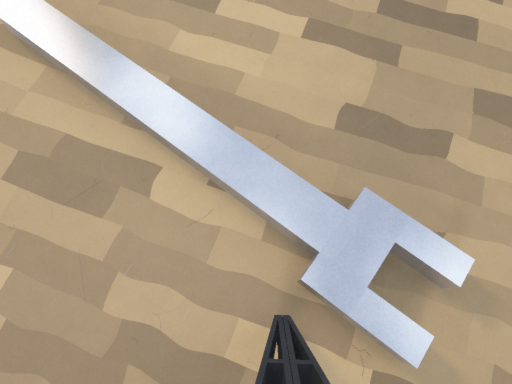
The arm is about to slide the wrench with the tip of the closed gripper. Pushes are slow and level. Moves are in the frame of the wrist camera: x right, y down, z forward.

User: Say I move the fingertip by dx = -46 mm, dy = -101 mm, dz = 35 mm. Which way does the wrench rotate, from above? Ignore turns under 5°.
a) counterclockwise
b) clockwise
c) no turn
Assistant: c
